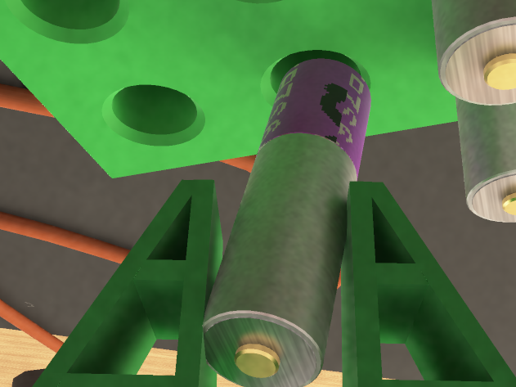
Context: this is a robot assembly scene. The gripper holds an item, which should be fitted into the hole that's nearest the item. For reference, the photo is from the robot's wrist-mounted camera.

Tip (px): (324, 97)
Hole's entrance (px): (315, 86)
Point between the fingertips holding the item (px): (281, 214)
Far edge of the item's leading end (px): (322, 134)
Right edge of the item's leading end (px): (371, 100)
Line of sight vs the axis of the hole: 52 degrees
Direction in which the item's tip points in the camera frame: [0.21, -0.69, 0.69]
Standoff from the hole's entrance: 5.4 mm
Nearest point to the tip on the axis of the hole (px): (315, 114)
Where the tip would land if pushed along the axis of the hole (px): (324, 69)
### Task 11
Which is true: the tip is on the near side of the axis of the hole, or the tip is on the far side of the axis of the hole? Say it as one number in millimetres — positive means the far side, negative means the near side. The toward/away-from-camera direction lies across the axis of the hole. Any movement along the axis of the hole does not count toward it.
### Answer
-4.2
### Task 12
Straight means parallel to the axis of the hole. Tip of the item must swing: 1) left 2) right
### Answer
1
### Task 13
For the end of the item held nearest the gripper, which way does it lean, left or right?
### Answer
left
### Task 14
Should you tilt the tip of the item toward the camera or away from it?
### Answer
toward
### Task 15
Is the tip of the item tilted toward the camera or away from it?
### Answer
away
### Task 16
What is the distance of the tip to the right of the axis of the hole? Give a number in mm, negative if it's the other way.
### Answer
1.5
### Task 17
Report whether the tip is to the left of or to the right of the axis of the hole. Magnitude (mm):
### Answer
1.5 mm right
